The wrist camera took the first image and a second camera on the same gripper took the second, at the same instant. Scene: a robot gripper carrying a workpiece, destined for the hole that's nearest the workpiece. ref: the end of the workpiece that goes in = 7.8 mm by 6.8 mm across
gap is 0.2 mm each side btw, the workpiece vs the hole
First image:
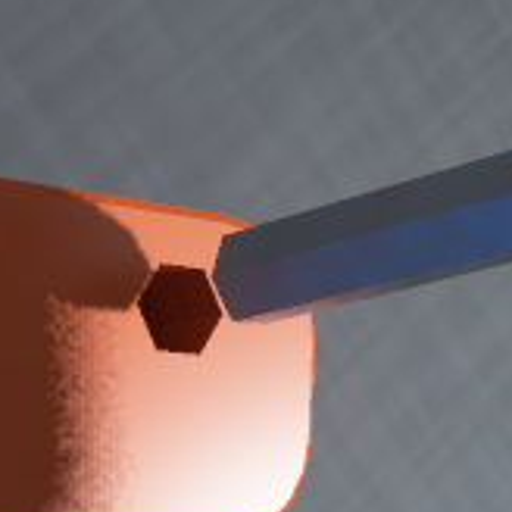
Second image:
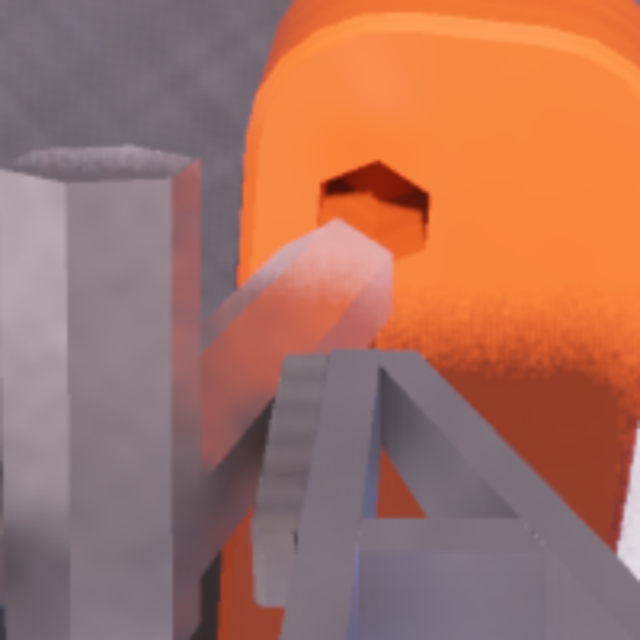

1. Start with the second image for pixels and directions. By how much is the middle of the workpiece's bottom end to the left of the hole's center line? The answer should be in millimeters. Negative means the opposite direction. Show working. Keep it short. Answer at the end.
Tip at (338, 279), hole at (373, 216)
Gap along the axis ≈ 8.6 mm
Pushed straight in, it lands at (351, 212)
Its miss has a component of 22.2 px to the left
Scale that way ≈ 15.41 px/mm
Offset = 22.2 / 15.41 = 1.4 mm
Final answer: +1.4
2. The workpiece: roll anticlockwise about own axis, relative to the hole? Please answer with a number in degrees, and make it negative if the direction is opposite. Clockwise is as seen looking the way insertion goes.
+6
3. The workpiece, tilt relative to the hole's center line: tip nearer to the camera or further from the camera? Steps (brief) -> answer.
Tip at (338, 279)
30 mm back along its center line: (201, 433)
If it were straight, that would be at (278, 597)
The difference has a component of 130.9 px nearer to the camera
At about 17.0 px/mm, that's 130.9 / 17.0 = 7.7 mm
Its tail end leans asin(7.7 / 30) = 15° that way, so its tip points further from the camera
Final answer: further
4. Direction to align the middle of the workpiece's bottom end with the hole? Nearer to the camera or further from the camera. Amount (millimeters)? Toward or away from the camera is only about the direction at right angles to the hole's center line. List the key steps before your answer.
The second image: tip at (338, 279), hole at (373, 216)
The first image: tip at (239, 281), hole at (180, 309)
Let g be the gap along the axis, d the offset away from the second image's camera, and s the offset to the right in the second image
s ≈ -1.4 mm
In the second image it looks 4.2 mm out along the axis: 0.49 g + 0.87 d + 0.01 s = 4.2
In the first image it looks 4.9 mm out along the axis: 0.52 g - 0.81 d - 0.28 s = 4.9
Solving: g = 8.6 mm, d = 0.0 mm
Final answer: 0.0 mm
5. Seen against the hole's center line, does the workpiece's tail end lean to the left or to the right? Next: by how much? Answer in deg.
9° left
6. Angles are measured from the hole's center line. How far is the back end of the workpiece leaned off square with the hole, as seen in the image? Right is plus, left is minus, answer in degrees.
-9°
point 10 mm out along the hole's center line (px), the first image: (247, 297)
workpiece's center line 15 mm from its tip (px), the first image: (394, 239)
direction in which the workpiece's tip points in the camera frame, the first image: [-0.75, 0.16, 0.64]
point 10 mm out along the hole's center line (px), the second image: (359, 295)
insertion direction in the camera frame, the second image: [0.03, -0.45, 0.89]
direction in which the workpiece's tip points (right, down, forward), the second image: [0.14, -0.18, 0.97]
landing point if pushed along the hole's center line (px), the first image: (182, 292)
